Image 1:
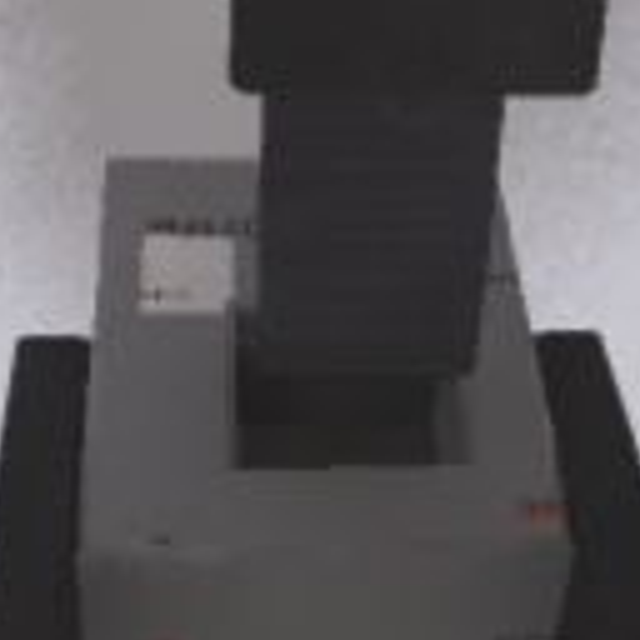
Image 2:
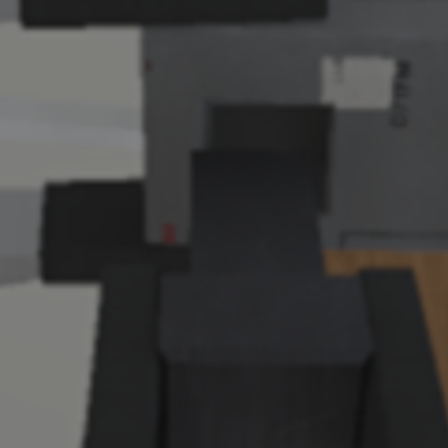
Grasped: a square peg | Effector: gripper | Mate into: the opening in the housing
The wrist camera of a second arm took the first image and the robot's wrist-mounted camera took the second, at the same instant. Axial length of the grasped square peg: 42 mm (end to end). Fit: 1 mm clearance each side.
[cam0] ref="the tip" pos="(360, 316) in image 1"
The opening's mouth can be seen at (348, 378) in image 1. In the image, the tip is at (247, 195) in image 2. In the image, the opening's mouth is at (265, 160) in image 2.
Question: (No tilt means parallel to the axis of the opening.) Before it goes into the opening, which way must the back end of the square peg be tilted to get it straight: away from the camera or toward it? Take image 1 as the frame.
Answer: The back end must be tilted 5° toward the camera.
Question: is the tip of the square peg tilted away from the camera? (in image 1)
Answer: no
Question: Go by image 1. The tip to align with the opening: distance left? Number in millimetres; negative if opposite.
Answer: 1
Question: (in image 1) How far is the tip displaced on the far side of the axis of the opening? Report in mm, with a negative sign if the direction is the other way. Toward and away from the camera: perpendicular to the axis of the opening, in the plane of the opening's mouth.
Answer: -2
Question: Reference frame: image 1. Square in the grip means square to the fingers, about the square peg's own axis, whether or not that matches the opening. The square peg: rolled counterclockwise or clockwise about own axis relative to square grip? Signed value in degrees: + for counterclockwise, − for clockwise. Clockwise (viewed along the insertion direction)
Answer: 0
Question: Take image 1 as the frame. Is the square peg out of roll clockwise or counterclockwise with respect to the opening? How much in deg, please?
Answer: clockwise, 2 degrees
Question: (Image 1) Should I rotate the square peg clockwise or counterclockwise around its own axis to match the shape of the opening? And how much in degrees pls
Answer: counterclockwise, 2 degrees
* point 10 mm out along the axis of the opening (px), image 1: (356, 274)
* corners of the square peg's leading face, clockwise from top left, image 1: (268, 260), (444, 262), (460, 376), (267, 375)
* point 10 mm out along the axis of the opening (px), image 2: (261, 203)
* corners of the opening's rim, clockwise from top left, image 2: (202, 104), (330, 107), (325, 214), (203, 210)
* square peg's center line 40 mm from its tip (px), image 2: (260, 419)
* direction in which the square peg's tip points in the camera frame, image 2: [0.01, -0.35, 0.94]
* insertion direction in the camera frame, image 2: [0.10, -0.34, 0.93]
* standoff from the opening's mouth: 8 mm
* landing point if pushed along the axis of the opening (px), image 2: (251, 162)
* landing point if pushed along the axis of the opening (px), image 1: (354, 397)
